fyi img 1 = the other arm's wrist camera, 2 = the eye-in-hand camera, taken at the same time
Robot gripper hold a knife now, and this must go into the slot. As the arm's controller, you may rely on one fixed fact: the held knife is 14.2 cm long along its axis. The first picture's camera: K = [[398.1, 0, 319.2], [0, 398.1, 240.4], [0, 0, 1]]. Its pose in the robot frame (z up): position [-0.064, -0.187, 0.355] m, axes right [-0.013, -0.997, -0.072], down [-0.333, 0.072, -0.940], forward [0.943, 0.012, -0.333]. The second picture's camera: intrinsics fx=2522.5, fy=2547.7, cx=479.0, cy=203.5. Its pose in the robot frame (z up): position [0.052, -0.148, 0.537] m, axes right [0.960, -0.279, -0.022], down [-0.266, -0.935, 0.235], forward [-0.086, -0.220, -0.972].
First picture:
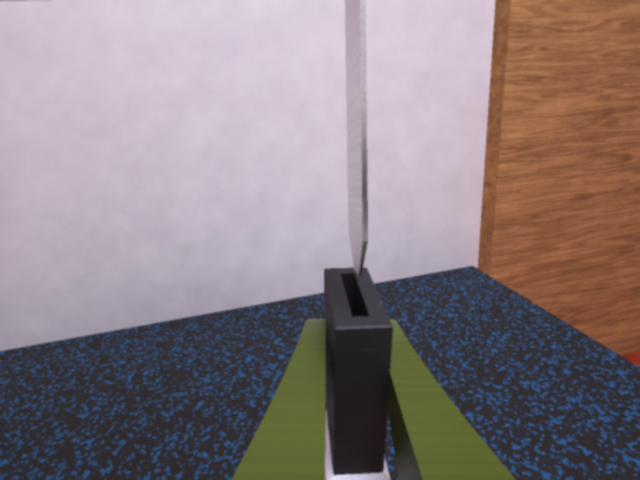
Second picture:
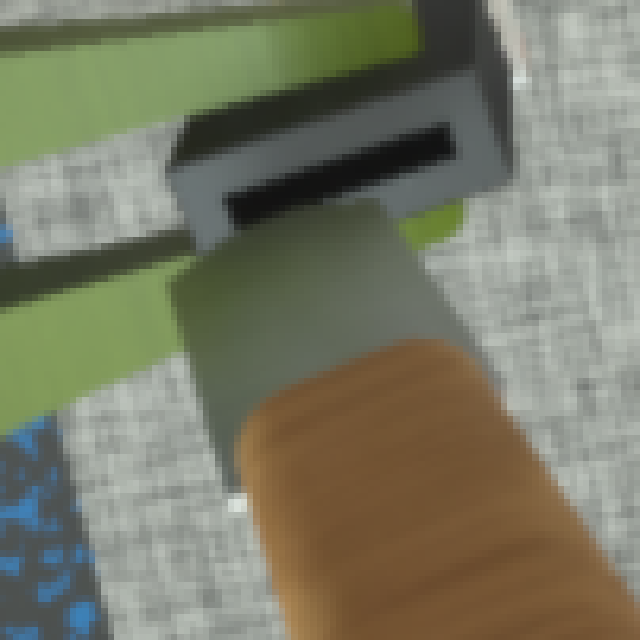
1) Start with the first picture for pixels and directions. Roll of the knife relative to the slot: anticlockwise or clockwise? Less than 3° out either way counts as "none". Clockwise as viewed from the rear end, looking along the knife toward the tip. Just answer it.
none
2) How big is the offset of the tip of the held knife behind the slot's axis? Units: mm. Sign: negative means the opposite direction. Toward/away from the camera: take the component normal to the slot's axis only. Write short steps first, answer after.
The first picture: tip at (357, 272), slot at (353, 292)
The second picture: tip at (263, 223), slot at (340, 176)
Let g be the gap along the axis, d the offset away from the first picture's camera, and s the offset to the right in the first picture
s ≈ 0.8 mm
In the first picture it looks 4.3 mm out along the axis: 0.89 g + 0.45 d = 4.3
In the second picture it looks -5.9 mm across the axis (right is positive): 0.93 d + 0.36 s = -5.9
Solving: g = 8.2 mm, d = -6.7 mm
=> -6.7
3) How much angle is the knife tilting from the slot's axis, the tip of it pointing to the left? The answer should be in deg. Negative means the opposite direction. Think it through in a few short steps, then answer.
Tip at (357, 272)
50 mm back along its center line: (354, 22)
If it were straight, that would be at (365, 4)
The difference has a component of 11.3 px to the left
At about 5.47 px/mm, that's 11.3 / 5.47 = 2.1 mm
Its rear end leans asin(2.1 / 50) = 2° that way, so its tip points to the right
=> -2
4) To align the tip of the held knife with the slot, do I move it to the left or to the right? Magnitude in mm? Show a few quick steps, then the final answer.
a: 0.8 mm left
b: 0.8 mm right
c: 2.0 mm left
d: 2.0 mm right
Tip at (357, 272), slot at (353, 292)
Gap along the axis ≈ 8.1 mm
Pushed straight in, it lands at (356, 306)
Its miss has a component of 3.5 px to the right
Scale that way ≈ 4.42 px/mm
Offset = 3.5 / 4.42 = 0.8 mm
=> a
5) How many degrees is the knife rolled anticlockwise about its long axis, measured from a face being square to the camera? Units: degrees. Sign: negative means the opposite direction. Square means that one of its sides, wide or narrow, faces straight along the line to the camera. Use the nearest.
9
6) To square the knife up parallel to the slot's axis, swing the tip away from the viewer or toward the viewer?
away
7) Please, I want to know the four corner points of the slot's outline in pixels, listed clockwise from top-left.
(340, 273), (354, 273), (369, 316), (352, 316)
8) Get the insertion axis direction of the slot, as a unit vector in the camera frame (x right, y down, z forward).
[0.00, 0.94, 0.33]
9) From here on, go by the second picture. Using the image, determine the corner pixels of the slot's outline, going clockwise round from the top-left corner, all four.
(220, 196), (447, 120), (460, 156), (234, 232)
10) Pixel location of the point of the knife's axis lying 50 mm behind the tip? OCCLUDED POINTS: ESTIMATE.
(341, 387)
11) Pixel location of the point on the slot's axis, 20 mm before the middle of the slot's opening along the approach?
(327, 245)
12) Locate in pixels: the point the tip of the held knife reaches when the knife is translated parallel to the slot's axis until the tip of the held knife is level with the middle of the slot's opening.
(271, 196)
